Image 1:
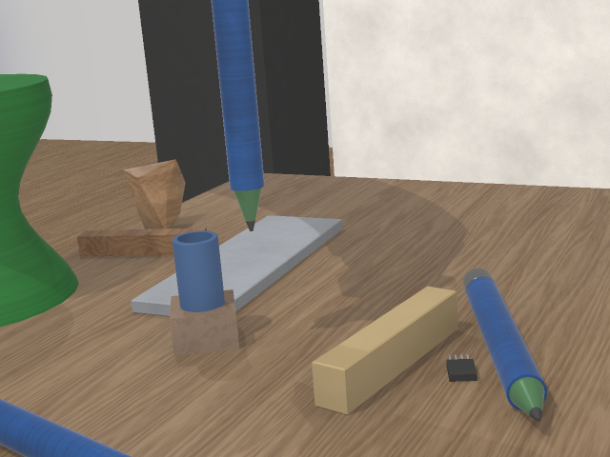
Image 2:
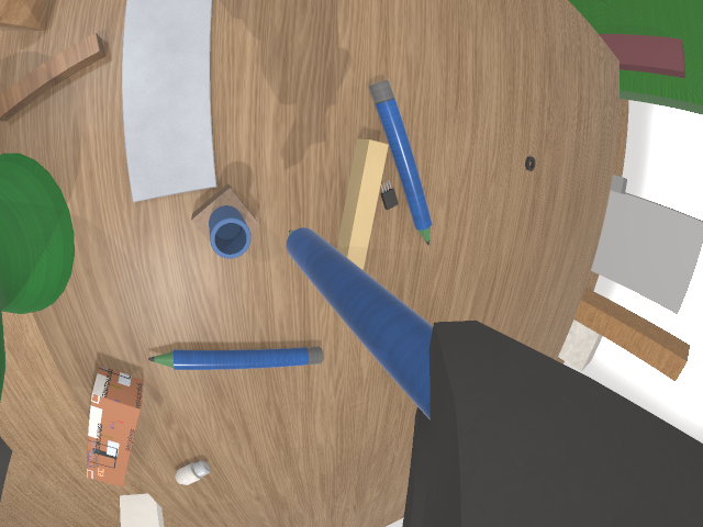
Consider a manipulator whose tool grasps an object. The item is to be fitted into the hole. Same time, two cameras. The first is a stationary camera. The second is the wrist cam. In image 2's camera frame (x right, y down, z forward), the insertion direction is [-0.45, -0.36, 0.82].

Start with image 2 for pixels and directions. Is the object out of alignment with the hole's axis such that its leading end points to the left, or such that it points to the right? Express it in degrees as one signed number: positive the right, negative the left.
0
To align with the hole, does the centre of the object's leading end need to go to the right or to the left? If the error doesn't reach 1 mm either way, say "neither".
left
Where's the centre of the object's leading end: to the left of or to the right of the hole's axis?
right
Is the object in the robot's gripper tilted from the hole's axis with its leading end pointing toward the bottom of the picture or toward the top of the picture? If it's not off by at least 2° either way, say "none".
none
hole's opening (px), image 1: [194, 237]
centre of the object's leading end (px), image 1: [251, 231]
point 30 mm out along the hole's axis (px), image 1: [187, 174]
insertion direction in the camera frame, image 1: [0.07, 0.96, 0.28]
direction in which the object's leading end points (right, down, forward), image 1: [0.07, 0.96, 0.28]
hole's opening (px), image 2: [230, 238]
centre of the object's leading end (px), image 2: [290, 231]
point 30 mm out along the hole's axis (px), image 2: [237, 260]
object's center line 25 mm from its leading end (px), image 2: [305, 247]
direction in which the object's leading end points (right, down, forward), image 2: [-0.45, -0.36, 0.82]
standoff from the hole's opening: 0.0047 m
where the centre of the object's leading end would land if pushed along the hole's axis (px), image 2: [287, 229]
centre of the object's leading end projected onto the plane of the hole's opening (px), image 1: [252, 241]
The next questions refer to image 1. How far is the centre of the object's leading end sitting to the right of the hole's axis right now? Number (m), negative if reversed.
+0.0257
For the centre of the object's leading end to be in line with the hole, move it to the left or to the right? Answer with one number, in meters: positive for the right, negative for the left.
-0.0257
